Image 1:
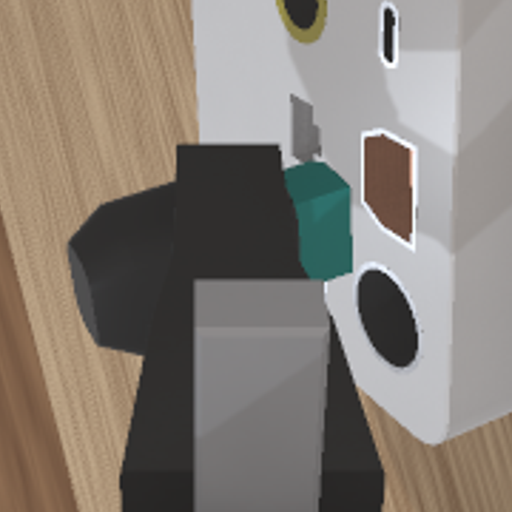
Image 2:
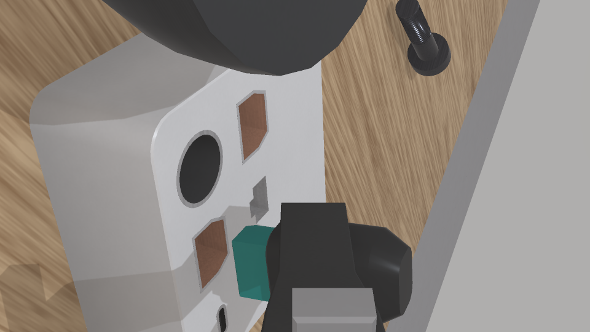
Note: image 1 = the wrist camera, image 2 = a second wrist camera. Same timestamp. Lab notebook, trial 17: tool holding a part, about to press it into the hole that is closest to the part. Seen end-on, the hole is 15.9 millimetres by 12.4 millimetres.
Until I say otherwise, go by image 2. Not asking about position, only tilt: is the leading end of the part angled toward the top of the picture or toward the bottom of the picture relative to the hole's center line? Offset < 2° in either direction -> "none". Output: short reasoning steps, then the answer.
Leading end at [246, 256]
30 mm back along its center line: [362, 274]
If it were straight, that would be at [358, 290]
The difference has a component of 17.1 px toward the top of the picture
At about 4.41 px/mm, that's 17.1 / 4.41 = 3.9 mm
Its rear end leans asin(3.9 / 30) = 7° that way, so its leading end points toward the bottom of the picture
So: down
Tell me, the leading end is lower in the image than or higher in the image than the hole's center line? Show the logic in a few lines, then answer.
Leading end at [246, 256], hole at [212, 250]
Gap along the axis ≈ 10.3 mm
Pushed straight in, it lands at [211, 245]
Its miss has a component of 4.6 px toward the top of the picture
Scale that way ≈ 4.0 px/mm
Offset = 4.6 / 4.0 = 1.2 mm
So: higher
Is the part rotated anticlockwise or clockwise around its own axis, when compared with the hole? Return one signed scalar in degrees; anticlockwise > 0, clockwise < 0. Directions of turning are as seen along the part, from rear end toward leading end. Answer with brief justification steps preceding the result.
Across its leading end, its midline runs from [242, 228] to [250, 282]
Matched to the hole, that would run from [241, 230] to [251, 280]
So it's rolled about 6° clockwise
So: -6
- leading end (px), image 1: [332, 209]
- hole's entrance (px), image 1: [387, 183]
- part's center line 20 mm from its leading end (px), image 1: [212, 249]
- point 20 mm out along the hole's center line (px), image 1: [277, 217]
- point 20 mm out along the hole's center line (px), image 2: [281, 272]
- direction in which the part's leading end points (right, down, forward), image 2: [-0.91, -0.09, 0.40]
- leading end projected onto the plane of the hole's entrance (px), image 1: [387, 192]
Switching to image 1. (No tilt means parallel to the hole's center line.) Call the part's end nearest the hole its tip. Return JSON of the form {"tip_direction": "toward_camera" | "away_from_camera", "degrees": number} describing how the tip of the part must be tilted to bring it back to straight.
{"tip_direction": "away_from_camera", "degrees": 7}
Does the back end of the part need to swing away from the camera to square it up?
No
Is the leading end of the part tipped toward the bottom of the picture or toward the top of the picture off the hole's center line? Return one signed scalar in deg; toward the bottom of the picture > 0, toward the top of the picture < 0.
-1
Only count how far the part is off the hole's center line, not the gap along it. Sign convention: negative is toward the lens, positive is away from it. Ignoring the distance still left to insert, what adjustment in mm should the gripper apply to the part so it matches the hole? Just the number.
-0.9
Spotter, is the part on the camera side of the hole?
No
